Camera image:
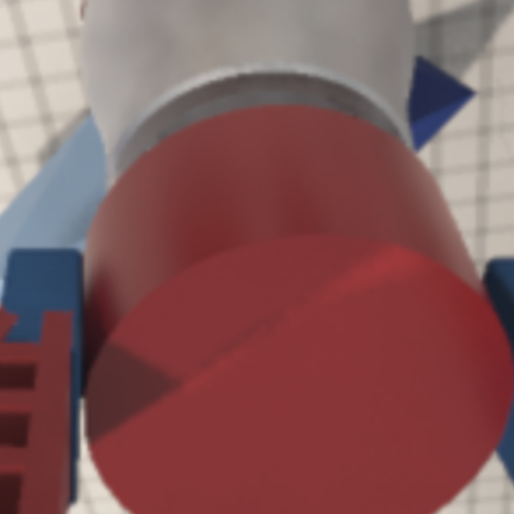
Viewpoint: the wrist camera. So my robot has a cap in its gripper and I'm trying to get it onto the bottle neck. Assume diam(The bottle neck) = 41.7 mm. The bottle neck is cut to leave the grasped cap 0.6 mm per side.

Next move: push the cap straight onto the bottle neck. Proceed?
Not yet. Tilt the cap's back end 3 deg left and 11 deg away from the camera, pivoting on its leading end. Then slide it straight on.

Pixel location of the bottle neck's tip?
(260, 192)

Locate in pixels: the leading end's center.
(266, 271)

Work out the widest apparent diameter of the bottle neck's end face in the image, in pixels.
300 px

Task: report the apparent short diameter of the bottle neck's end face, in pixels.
220 px

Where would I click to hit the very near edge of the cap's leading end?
(247, 106)

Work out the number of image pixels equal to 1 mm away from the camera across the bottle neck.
5.5

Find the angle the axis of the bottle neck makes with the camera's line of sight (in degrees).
43 deg

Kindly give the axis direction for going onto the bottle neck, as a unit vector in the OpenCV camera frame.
[0.01, -0.75, 0.66]

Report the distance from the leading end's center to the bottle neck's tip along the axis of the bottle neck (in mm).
14.5 mm

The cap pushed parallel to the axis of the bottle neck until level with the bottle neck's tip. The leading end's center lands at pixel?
(258, 193)
